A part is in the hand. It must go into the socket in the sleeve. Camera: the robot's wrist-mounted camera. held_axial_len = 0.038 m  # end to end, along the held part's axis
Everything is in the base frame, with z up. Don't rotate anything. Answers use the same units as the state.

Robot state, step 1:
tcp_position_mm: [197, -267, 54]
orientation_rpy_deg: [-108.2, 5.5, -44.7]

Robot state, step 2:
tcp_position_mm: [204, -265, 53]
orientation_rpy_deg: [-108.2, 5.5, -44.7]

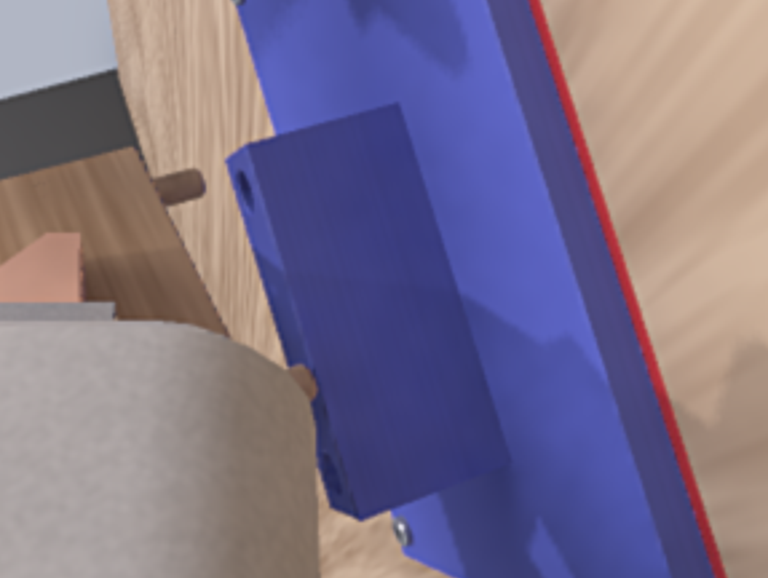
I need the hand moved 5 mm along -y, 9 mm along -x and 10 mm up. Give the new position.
[195, -270, 63]
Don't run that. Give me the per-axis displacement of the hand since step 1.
[7, 2, -1]
